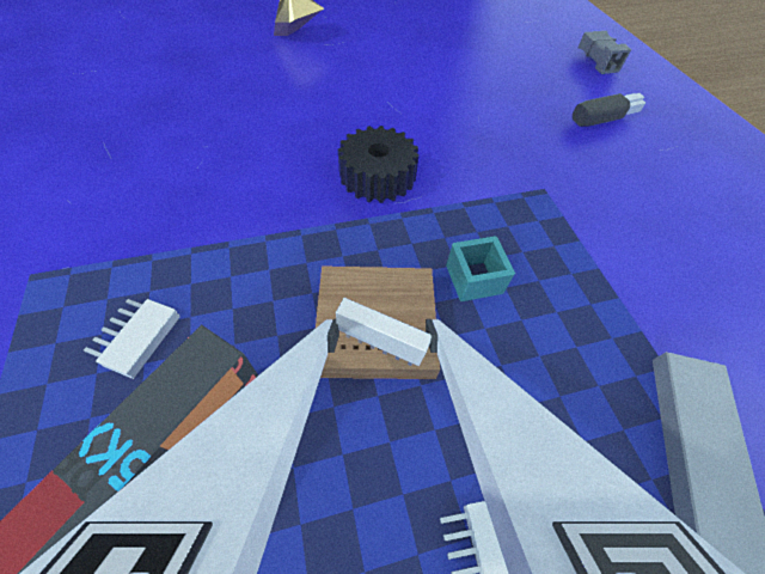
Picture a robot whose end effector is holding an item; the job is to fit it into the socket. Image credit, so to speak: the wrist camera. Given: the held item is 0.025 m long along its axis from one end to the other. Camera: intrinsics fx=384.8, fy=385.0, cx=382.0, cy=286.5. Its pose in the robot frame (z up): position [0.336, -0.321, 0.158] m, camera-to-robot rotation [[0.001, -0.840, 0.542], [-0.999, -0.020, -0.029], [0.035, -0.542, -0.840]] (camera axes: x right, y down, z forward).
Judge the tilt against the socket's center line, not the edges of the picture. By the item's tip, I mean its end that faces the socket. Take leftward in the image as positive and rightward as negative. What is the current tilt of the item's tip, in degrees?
2°
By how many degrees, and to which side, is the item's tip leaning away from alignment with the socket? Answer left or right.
2 degrees, left
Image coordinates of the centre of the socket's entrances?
(362, 346)
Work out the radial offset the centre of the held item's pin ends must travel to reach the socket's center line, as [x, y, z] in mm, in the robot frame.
[6.1, 6.7, 0.0]
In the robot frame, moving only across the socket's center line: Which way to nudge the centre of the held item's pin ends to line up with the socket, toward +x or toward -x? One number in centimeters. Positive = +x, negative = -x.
+0.6
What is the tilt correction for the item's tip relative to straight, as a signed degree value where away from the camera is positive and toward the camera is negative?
-4°
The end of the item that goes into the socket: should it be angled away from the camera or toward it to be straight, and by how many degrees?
Toward the camera, 4°
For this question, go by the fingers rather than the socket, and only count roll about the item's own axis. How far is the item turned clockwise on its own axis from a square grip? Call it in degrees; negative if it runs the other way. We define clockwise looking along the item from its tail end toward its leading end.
+24
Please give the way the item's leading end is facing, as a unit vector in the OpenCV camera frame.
[-0.07, 0.48, 0.87]
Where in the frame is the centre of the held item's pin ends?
(379, 349)
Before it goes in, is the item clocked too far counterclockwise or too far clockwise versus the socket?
clockwise
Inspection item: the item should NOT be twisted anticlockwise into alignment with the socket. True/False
False
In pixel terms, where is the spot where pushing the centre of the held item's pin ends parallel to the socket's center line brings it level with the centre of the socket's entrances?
(378, 361)
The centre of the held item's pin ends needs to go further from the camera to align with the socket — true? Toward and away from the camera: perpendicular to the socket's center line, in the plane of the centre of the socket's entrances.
Yes
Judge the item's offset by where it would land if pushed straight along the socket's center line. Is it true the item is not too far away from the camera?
Yes
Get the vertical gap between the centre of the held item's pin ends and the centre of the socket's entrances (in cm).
1.1
